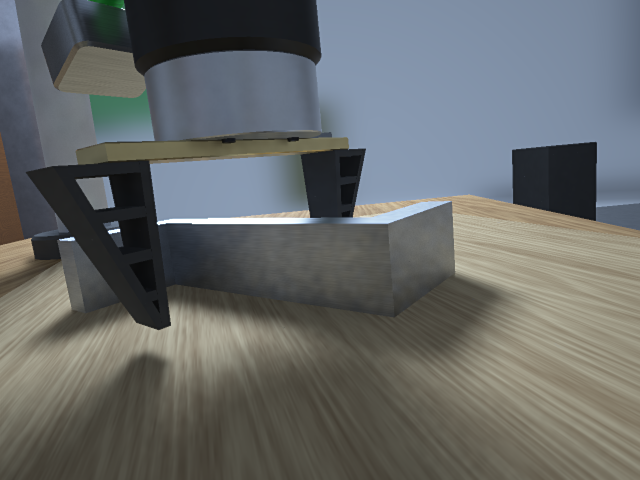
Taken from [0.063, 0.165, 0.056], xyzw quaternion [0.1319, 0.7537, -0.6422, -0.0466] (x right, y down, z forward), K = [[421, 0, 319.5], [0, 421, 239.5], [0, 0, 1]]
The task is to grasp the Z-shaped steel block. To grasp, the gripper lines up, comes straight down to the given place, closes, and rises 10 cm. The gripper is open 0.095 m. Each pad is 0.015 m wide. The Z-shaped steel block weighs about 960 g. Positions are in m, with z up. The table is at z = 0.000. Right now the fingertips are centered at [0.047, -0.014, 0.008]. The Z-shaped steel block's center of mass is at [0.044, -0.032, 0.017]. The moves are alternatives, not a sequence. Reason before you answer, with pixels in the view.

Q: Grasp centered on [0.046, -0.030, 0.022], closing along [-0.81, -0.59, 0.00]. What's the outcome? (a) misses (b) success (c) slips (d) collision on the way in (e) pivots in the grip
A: Open fingertips: [161, 272] and [318, 229]
Their height above the table: 0.022 m
Way in: clear.
The fingers overlap it by 0.012 m from their tips.
Width at the pads: 0.014 m
Once gripped, the pads press on it head-on.
Weight: about 960 g
Center of mass: [257, 256], 0.001 m horizontally from the middle of where it's gripped
The pads can hold that.
Answer: b

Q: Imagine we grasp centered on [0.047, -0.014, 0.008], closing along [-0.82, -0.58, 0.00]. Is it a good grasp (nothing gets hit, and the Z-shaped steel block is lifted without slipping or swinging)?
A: Open fingertips: [159, 322] and [327, 259]
Their height above the table: 0.008 m
Way in: clear.
The fingers overlap it by 0.026 m from their tips.
Width at the pads: 0.014 m
Once gripped, the pads press on it head-on.
Weight: about 960 g
Center of mass: [257, 256], 0.014 m horizontally from the middle of where it's gripped
The pads can hold that.
Answer: Yes

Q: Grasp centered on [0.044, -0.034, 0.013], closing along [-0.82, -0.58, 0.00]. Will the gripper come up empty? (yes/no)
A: Open fingertips: [170, 293] and [321, 244]
Their height above the table: 0.013 m
Way in: clear.
The fingers overlap it by 0.022 m from their tips.
Width at the pads: 0.015 m
Once gripped, the pads press on it head-on.
Weight: about 960 g
Center of mass: [257, 256], 0.002 m horizontally from the middle of where it's gripped
The pads can hold that.
Answer: no

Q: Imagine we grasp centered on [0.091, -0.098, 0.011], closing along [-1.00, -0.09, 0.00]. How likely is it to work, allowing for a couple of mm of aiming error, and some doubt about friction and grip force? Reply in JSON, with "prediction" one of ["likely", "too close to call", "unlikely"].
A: Open fingertips: [80, 271] and [247, 245]
Their height above the table: 0.011 m
Way in: clear.
The fingers overlap it by 0.023 m from their tips.
They meet a corner or a slope.
That's too steep for friction to hold.
Answer: {"prediction": "unlikely"}

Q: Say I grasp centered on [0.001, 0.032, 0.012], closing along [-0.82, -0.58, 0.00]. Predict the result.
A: Open fingertips: [315, 332] and [454, 254]
Their height above the table: 0.012 m
Way in: a finger hits the Z-shaped steel block at [445, 204].
Answer: A finger hits the Z-shaped steel block on the way in.
